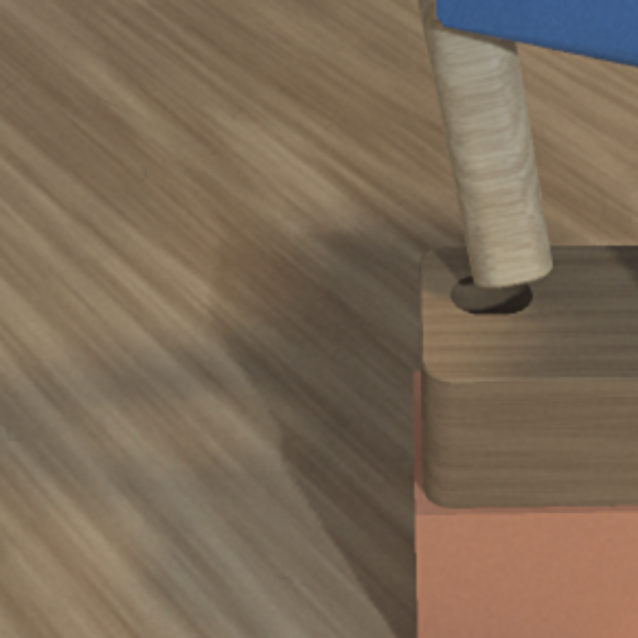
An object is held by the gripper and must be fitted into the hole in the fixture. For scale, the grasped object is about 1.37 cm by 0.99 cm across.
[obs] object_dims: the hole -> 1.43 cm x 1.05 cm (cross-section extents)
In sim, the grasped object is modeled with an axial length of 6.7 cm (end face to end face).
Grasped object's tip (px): (513, 276)
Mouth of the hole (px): (491, 294)
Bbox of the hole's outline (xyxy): [450, 275, 532, 314]
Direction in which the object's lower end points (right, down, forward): [0.19, 0.82, 0.54]
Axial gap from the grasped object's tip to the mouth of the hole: 4 mm
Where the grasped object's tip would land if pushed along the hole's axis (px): (512, 294)
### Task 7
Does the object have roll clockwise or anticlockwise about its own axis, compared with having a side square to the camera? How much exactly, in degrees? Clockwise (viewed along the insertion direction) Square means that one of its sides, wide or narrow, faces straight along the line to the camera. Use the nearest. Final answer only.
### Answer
Clockwise, 1.3°
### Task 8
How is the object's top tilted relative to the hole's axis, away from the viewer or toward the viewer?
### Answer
Away
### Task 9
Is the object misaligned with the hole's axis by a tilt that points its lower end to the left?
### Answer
No
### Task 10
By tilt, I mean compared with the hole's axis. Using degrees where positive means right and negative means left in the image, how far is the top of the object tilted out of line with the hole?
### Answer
-13.2°
